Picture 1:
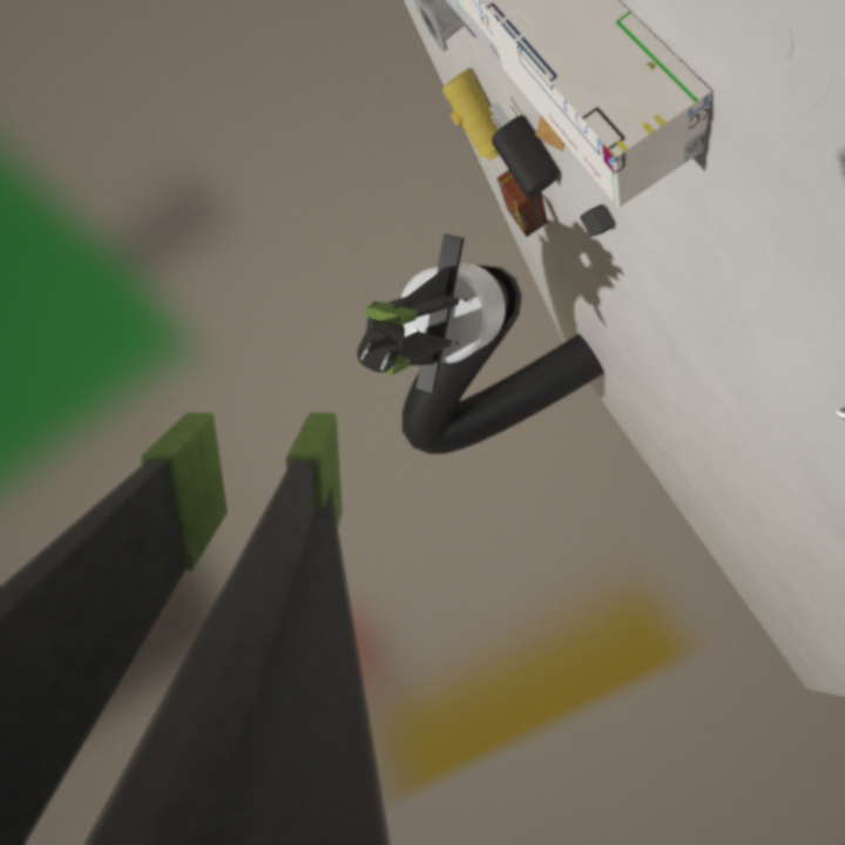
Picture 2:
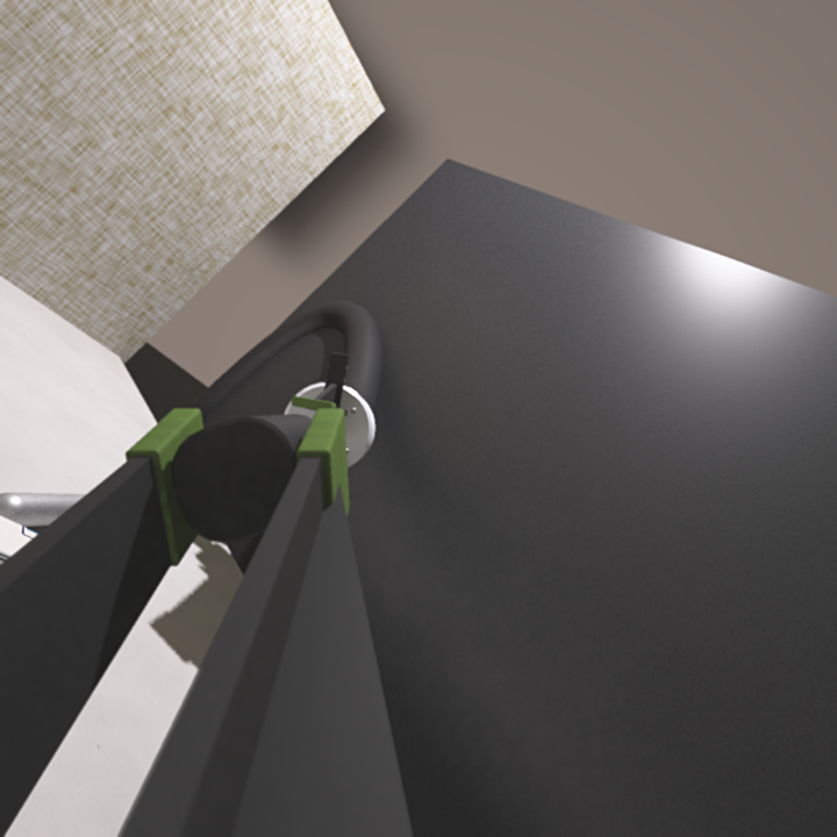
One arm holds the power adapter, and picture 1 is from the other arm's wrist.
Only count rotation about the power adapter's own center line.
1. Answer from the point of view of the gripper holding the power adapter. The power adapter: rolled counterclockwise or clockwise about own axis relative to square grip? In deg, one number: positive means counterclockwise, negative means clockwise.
17.3
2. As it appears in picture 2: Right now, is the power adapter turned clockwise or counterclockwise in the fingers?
counterclockwise
